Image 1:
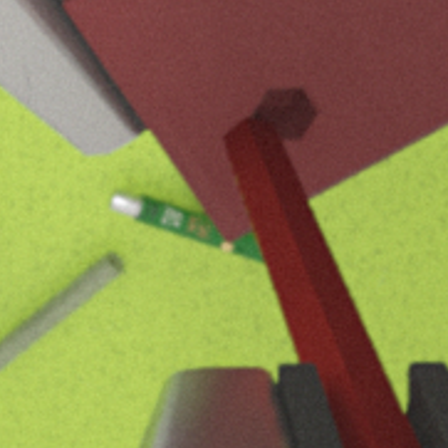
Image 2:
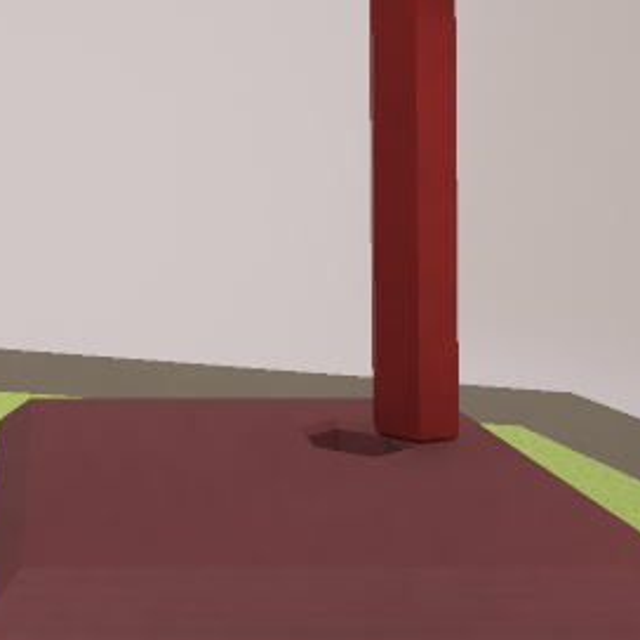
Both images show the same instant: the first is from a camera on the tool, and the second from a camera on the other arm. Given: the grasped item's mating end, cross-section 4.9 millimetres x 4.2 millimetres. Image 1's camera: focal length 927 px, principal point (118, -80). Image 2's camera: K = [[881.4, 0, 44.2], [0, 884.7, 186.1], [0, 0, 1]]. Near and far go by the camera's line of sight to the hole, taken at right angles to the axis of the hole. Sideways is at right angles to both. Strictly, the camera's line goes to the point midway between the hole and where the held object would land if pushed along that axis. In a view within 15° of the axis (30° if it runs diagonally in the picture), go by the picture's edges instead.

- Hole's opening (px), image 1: (286, 117)
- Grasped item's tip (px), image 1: (250, 140)
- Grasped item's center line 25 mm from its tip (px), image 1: (349, 391)
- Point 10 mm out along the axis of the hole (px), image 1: (318, 191)
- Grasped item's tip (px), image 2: (414, 432)
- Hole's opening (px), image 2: (354, 436)
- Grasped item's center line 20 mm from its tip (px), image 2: (411, 74)
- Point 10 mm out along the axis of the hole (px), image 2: (358, 259)
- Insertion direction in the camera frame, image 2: [0.00, 1.00, 0.06]
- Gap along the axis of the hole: 0.02 cm
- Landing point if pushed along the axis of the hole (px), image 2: (414, 436)
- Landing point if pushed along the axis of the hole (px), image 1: (250, 138)
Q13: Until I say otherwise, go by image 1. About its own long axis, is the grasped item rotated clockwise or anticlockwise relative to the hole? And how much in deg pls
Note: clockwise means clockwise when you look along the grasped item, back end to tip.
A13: Clockwise, 16°
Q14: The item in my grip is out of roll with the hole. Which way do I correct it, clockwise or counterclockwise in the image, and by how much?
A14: Counterclockwise, by 16°.
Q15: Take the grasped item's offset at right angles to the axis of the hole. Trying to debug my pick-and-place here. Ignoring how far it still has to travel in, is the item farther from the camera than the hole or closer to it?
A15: Farther
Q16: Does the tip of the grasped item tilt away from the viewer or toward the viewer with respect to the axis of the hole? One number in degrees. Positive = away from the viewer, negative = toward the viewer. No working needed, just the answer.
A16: -2
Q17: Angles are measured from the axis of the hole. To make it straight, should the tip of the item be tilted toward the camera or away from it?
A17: The tip should be tilted 2° away from the camera.
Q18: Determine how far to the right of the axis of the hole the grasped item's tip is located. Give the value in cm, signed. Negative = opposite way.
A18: -0.33
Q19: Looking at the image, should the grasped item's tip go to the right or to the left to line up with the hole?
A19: Right
